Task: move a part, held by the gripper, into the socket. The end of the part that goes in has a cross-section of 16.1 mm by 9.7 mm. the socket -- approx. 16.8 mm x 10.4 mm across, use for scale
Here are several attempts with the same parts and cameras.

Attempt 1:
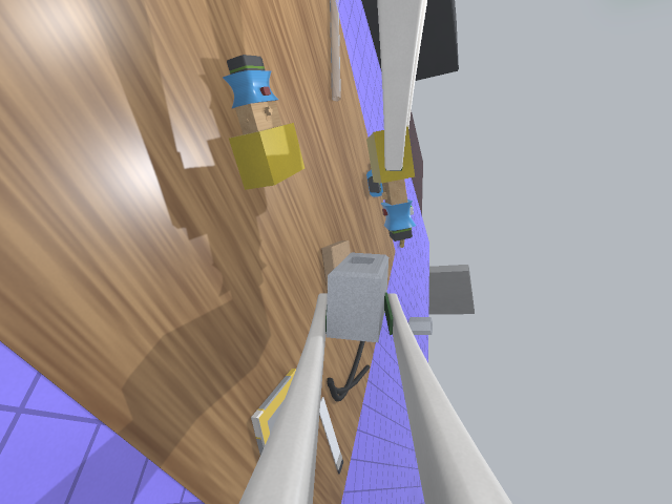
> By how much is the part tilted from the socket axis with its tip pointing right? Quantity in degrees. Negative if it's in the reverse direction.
12

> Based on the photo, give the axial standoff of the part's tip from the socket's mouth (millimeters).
8

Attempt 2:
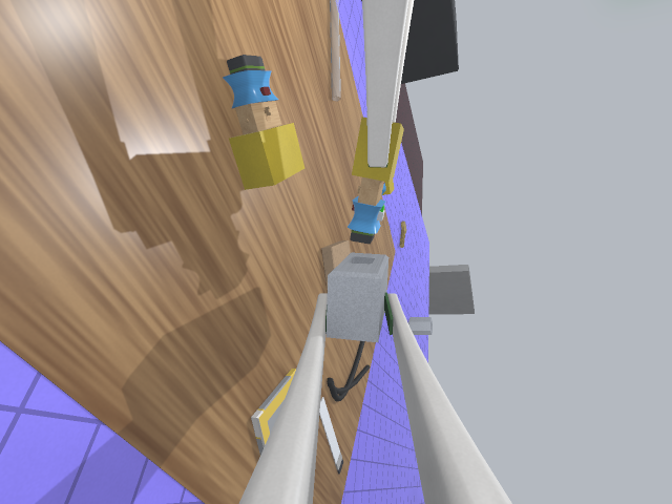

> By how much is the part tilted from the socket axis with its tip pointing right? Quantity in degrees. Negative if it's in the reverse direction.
-8

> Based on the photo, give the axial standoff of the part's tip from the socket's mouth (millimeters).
8

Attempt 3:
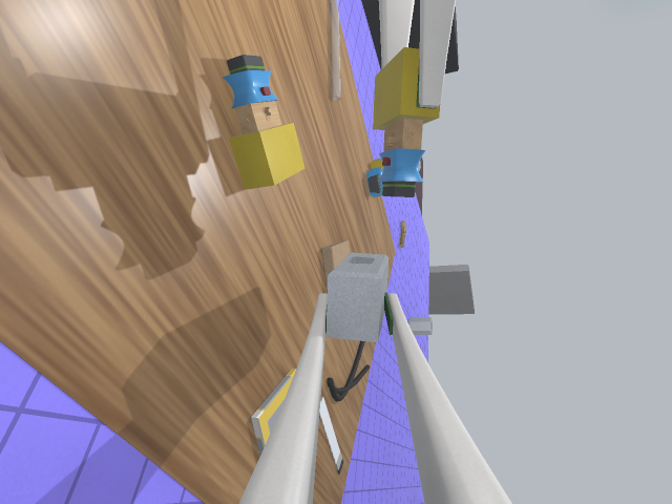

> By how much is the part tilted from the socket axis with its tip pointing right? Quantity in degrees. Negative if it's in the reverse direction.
0

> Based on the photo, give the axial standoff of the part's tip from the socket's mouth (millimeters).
28

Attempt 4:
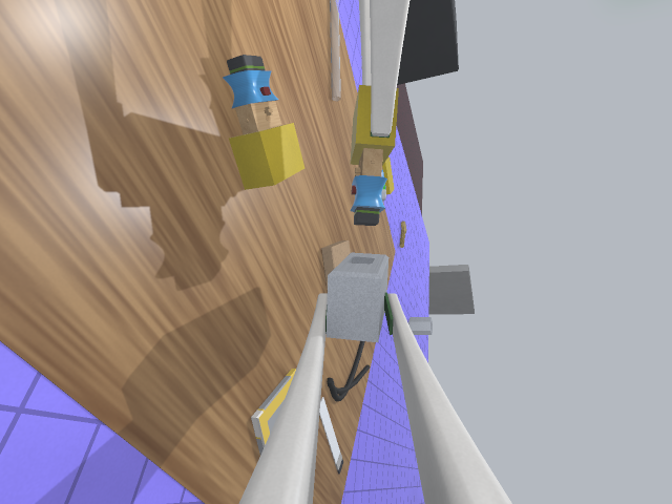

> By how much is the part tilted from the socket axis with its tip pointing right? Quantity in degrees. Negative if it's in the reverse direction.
-1

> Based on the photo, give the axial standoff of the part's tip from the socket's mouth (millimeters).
16
